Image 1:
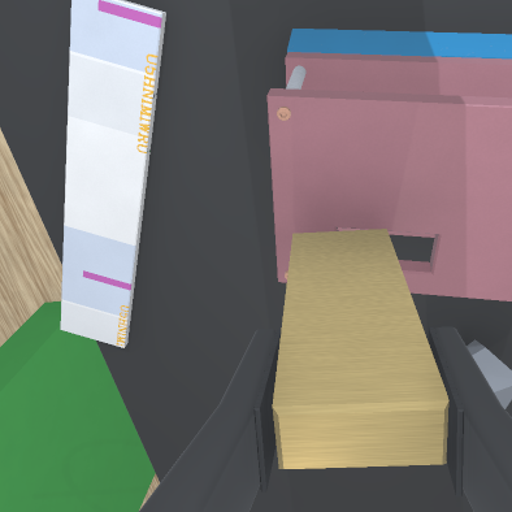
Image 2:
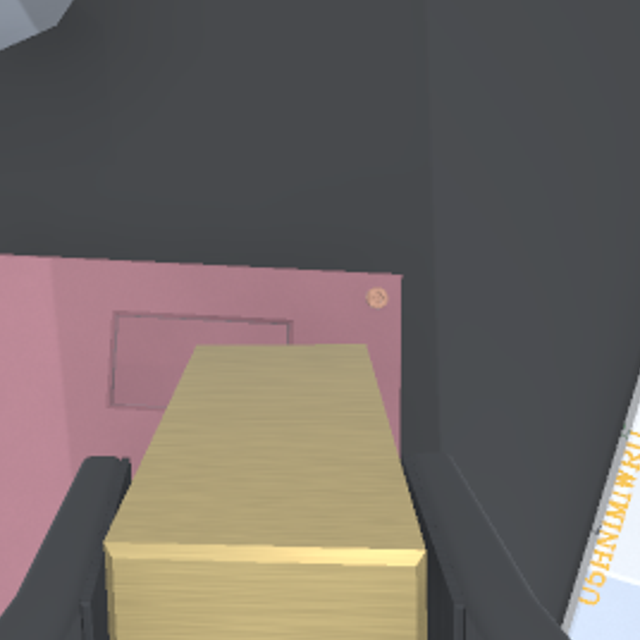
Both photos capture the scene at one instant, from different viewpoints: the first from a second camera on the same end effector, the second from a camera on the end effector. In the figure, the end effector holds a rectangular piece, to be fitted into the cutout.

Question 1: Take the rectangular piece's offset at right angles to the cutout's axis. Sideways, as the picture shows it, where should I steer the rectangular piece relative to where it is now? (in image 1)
Further right
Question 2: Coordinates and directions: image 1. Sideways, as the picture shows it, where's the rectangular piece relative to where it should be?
Too far left
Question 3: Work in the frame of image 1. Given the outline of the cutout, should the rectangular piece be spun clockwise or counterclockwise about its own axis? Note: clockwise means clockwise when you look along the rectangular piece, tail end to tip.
clockwise
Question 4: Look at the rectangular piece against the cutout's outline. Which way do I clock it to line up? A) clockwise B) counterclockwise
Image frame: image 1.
A
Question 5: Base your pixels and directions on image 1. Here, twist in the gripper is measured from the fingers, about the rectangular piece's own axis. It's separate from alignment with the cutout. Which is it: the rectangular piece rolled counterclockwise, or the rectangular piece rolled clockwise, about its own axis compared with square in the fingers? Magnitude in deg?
0°
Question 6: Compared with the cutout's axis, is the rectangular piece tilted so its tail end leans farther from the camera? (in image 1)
no
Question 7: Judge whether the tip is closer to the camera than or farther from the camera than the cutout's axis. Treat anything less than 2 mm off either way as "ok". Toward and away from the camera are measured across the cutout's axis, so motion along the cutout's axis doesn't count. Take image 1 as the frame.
closer
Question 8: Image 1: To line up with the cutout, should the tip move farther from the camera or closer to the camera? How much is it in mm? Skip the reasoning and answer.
farther, 3.3 mm
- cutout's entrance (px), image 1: [384, 251]
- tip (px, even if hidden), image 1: [340, 249]
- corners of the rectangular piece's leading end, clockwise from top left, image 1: [296, 234], [383, 230], [383, 264], [298, 268]
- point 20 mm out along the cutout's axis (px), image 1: [385, 289]
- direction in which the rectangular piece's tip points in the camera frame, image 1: [0.02, -0.33, 0.95]
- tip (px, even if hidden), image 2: [281, 381]
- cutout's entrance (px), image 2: [200, 363]
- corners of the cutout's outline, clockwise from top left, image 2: [115, 314], [290, 323], [287, 414], [110, 404]
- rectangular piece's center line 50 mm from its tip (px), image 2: [273, 476]
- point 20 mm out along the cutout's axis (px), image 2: [200, 363]
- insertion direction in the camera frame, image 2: [0.03, 0.17, 0.99]
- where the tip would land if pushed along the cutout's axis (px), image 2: [279, 381]
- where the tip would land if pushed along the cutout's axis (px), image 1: [340, 243]
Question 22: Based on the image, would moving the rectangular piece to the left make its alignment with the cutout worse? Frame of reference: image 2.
No
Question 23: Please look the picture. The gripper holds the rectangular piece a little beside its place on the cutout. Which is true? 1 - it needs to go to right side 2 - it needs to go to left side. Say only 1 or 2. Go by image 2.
2
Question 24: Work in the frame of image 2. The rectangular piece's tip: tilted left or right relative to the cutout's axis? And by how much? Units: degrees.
right, 7°
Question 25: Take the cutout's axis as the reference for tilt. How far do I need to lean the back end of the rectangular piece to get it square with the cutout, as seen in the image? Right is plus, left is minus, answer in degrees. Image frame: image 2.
7°
